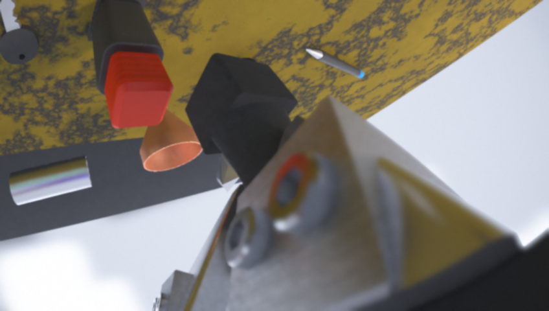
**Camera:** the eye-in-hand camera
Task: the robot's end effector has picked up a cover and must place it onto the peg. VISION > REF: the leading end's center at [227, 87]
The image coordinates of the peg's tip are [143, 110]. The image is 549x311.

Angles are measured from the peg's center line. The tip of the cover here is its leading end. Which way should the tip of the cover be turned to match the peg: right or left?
Left
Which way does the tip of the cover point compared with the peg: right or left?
Right
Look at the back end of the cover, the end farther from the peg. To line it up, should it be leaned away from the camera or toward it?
Away
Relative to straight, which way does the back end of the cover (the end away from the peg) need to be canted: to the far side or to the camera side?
Far side
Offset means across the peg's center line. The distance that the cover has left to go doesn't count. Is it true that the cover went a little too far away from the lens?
Yes
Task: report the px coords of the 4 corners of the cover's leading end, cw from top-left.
[212, 51], [270, 65], [238, 113], [183, 111]
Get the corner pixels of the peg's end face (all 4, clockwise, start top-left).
[125, 91], [170, 91], [158, 125], [117, 128]
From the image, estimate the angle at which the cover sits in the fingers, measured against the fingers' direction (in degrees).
36 degrees
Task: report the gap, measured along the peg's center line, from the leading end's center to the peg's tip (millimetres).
5.8 mm
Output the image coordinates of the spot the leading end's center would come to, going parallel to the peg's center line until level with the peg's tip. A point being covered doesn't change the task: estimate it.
[219, 76]
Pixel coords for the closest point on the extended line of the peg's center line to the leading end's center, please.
[147, 122]
